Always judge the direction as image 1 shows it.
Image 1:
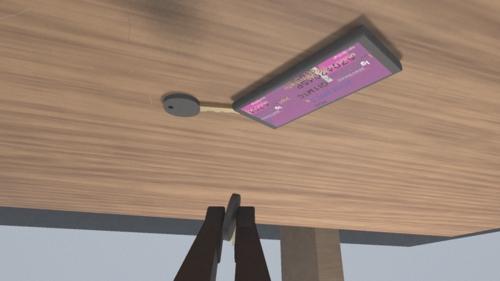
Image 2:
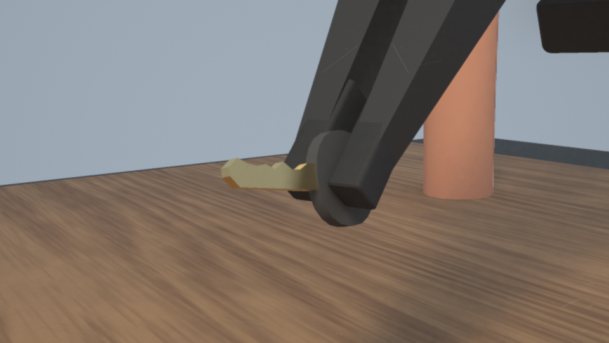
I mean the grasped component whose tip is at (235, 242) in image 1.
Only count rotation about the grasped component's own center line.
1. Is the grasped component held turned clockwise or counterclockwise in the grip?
Clockwise
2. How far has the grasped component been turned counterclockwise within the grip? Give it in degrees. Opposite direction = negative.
-14
